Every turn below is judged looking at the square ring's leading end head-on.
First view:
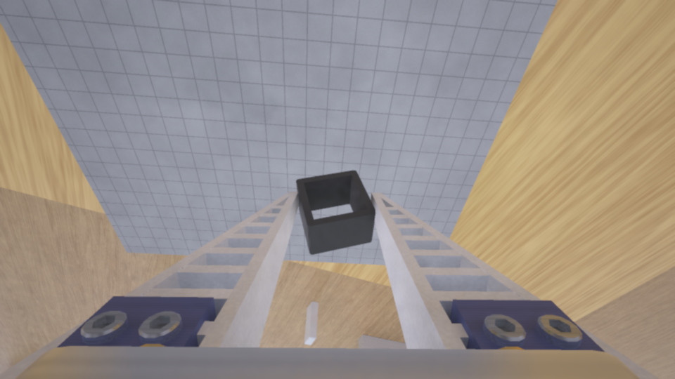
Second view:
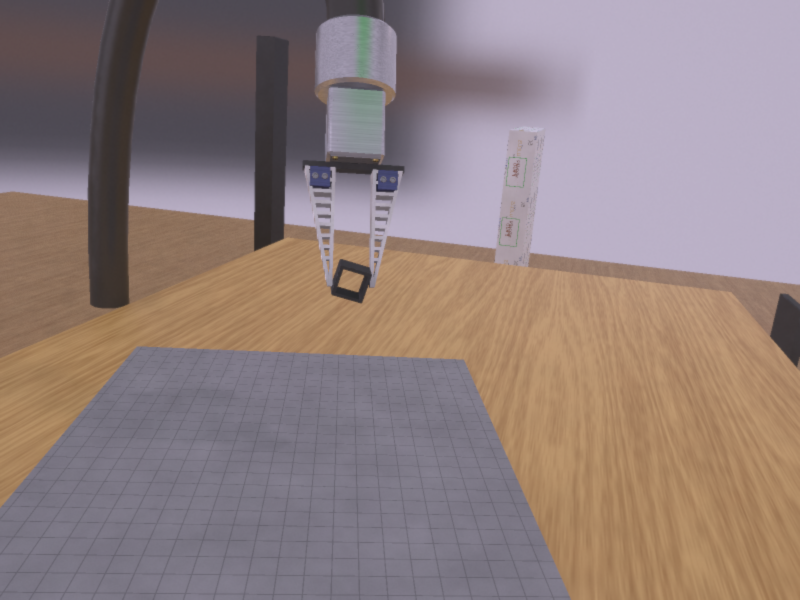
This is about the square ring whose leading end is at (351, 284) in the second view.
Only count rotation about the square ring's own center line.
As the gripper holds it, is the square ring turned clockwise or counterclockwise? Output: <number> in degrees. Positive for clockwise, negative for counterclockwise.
15
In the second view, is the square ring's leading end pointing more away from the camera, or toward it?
Toward
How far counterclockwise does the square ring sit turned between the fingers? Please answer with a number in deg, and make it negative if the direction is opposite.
-15
